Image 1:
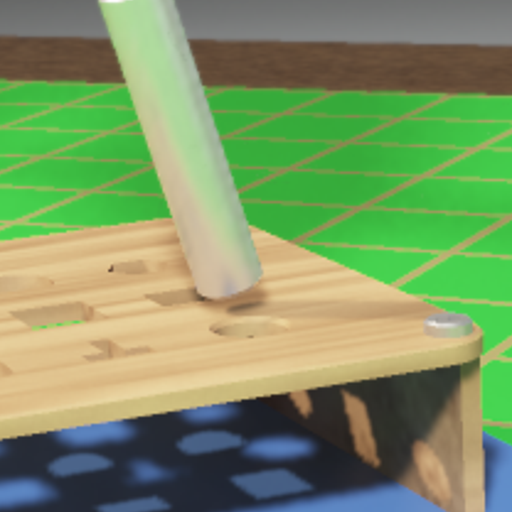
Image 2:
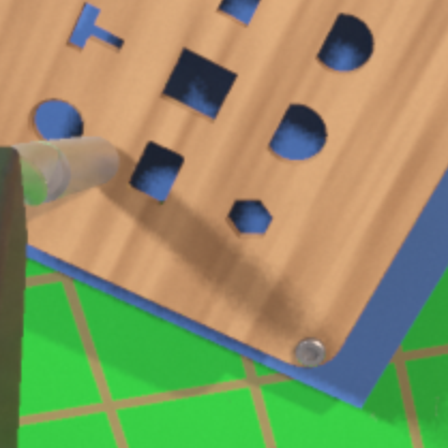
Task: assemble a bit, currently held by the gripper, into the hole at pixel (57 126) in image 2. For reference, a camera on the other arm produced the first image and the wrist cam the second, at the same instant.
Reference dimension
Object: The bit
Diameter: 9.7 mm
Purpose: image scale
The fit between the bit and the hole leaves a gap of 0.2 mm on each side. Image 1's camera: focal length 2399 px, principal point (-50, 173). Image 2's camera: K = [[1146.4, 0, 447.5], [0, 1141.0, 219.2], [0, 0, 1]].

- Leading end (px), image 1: (232, 286)
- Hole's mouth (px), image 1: (250, 326)
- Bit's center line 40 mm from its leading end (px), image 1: (146, 30)
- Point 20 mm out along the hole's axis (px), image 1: (243, 185)
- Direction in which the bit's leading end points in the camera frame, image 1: [0.33, 0.89, 0.33]
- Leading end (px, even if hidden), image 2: (94, 160)
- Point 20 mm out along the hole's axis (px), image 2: (25, 159)
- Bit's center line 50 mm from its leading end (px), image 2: (33, 173)
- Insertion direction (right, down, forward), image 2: [-0.03, -0.38, 0.93]
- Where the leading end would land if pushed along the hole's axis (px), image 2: (99, 154)
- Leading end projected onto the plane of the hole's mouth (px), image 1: (233, 310)

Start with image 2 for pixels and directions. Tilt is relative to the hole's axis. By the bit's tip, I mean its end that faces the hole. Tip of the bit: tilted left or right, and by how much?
Left by 5°

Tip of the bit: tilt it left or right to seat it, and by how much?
Right by 5°

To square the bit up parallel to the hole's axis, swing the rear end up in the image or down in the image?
Down

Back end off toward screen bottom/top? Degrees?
Toward screen top, 17°

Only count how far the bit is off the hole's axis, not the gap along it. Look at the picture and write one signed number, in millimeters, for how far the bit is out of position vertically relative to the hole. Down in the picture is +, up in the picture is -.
+6.0 mm

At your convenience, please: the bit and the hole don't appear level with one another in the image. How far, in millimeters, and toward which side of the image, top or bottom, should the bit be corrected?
Toward the top, 6.0 mm

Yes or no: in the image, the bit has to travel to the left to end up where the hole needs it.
Yes
